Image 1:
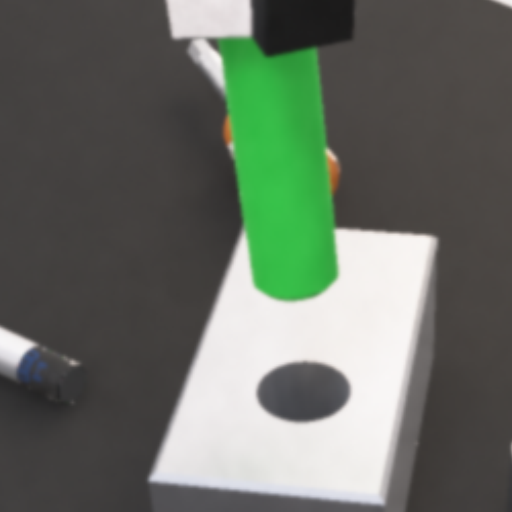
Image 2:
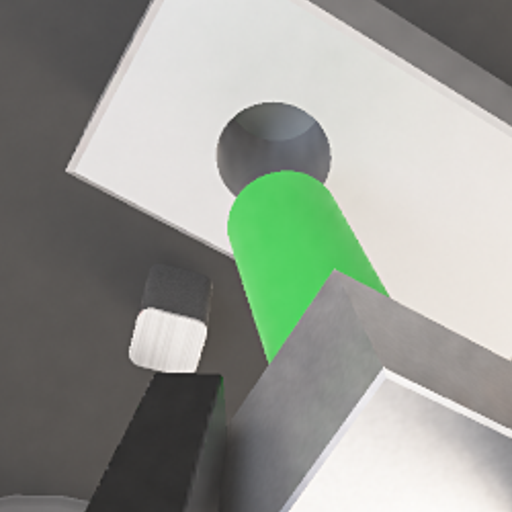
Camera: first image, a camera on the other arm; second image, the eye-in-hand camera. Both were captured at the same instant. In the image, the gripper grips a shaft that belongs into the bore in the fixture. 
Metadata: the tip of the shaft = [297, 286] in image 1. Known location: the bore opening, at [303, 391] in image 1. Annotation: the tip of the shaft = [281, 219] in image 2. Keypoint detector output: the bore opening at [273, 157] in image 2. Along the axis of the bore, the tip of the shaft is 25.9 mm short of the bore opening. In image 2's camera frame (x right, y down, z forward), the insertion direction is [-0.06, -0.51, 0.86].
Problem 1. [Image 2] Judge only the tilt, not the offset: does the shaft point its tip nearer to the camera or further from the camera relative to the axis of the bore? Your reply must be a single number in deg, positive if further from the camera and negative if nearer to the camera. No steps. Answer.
1
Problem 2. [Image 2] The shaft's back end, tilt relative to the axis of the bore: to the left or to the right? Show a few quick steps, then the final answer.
Tip at [281, 219]
50 mm back along its center line: [357, 392]
If it were straight, that would be at [279, 400]
The difference has a component of 77.5 px to the right
At about 8.83 px/mm, that's 77.5 / 8.83 = 8.8 mm
Its back end leans asin(8.8 / 50) = 10° that way, so its tip points to the left
So: Right
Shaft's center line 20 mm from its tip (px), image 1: [285, 191]
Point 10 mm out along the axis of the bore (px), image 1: [301, 353]
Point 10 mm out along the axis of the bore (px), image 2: [273, 179]
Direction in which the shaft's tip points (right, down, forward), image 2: [-0.23, -0.49, 0.84]
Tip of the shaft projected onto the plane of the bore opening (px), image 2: [282, 158]
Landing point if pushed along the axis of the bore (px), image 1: [301, 386]
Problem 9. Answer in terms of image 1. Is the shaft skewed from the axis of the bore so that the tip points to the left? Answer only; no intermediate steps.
No
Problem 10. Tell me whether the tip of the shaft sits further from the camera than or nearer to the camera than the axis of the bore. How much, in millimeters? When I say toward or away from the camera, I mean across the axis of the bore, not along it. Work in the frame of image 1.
1.4 mm further
